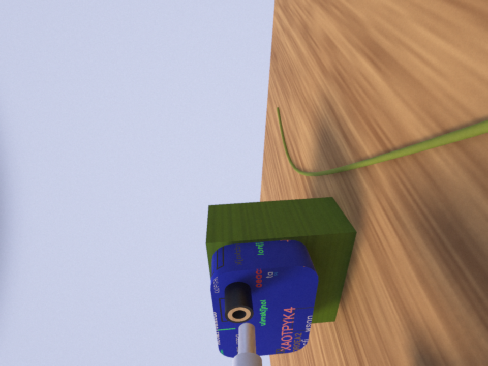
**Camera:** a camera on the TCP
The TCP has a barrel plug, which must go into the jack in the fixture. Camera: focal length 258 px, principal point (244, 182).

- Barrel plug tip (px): (246, 326)
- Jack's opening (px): (239, 314)
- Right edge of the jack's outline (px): (246, 313)
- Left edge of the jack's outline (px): (232, 315)
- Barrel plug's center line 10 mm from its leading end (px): (247, 357)
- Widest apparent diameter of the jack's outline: 14 px
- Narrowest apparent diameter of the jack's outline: 9 px
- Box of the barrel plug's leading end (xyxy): [241, 322, 252, 329]
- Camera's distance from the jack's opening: 11.5 cm
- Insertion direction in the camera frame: [-0.08, -0.49, 0.87]
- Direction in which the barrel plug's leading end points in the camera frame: [0.00, -0.46, 0.89]
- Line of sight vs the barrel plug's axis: 56°
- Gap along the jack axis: 11.5 mm
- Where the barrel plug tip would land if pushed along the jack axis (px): (244, 296)
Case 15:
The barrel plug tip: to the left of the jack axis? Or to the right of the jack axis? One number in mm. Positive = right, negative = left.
2.4
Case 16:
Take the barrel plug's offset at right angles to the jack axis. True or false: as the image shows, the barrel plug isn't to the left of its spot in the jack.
True
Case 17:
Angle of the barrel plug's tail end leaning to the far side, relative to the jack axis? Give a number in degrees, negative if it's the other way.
-2
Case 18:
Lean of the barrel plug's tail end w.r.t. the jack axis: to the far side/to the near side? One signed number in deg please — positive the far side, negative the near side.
-2
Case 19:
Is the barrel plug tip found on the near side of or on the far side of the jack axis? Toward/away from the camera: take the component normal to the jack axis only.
Near side
